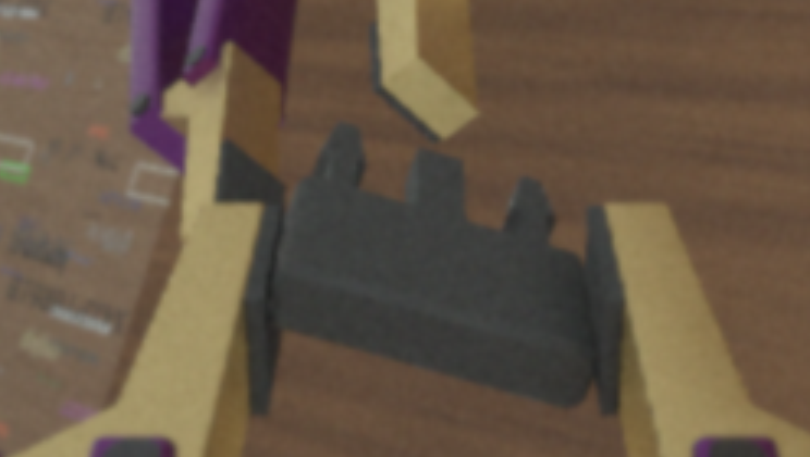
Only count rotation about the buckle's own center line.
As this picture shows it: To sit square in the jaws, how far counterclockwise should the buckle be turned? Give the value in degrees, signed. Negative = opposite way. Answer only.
18.4
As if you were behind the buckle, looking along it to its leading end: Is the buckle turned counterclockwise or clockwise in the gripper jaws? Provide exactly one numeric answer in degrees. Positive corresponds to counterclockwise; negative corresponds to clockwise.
-18.4
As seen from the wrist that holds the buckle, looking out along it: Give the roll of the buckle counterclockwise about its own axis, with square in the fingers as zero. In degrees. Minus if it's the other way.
-18.4
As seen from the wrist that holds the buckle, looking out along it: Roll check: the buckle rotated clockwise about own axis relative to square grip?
yes
